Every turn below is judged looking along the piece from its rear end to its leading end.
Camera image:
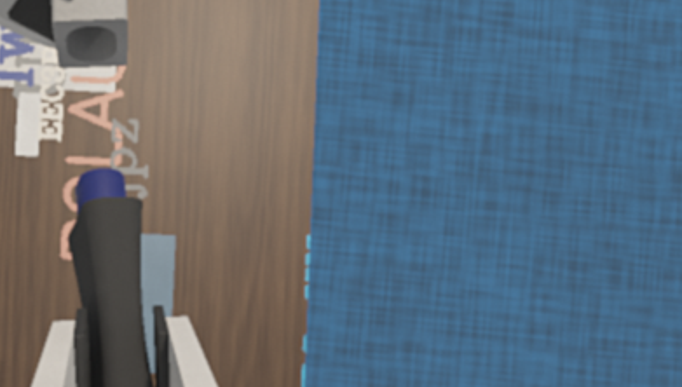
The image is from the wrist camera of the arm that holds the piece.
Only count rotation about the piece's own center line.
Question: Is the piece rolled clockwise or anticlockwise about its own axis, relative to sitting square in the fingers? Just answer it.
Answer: Clockwise
